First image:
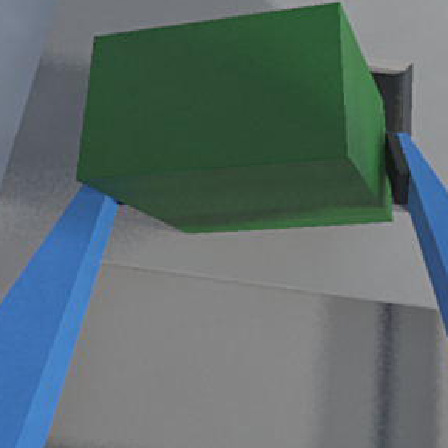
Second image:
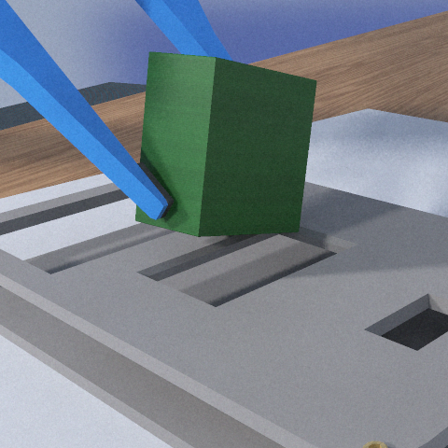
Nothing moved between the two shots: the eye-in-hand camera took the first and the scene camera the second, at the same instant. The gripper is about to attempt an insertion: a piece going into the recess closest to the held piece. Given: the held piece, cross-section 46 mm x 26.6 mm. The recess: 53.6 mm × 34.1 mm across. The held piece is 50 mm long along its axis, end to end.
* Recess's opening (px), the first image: (293, 118)
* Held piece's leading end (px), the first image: (285, 167)
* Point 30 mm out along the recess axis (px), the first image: (299, 70)
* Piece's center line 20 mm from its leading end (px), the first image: (260, 142)
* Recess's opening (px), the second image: (251, 257)
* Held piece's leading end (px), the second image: (221, 227)
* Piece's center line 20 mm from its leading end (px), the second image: (227, 163)
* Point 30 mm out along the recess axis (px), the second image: (242, 163)
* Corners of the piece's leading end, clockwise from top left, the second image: (134, 221), (239, 218), (298, 232), (198, 237)
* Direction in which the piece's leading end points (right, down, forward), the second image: [-0.13, 0.98, 0.17]
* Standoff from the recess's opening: 6.7 mm
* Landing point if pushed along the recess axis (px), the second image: (223, 246)
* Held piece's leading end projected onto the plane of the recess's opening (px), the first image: (285, 175)
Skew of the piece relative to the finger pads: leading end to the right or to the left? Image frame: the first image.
Right
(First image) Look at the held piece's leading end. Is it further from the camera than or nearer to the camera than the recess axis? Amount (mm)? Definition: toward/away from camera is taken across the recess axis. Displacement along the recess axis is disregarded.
14.1 mm nearer
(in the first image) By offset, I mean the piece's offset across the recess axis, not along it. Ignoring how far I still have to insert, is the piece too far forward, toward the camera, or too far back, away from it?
It's too far forward.
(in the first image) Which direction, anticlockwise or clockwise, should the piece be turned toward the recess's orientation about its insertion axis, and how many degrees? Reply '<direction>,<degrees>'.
clockwise,7
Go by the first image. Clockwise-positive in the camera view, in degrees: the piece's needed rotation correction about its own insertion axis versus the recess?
7°
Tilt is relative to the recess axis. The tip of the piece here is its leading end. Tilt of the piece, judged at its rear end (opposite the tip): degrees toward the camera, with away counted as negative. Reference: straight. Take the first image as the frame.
2°
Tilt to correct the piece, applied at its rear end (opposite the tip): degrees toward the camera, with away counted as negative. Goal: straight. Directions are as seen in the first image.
-2°
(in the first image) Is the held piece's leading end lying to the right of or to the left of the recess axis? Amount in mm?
0.5 mm left
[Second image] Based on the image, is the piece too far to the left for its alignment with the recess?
Yes
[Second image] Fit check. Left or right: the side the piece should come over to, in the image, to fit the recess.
Right
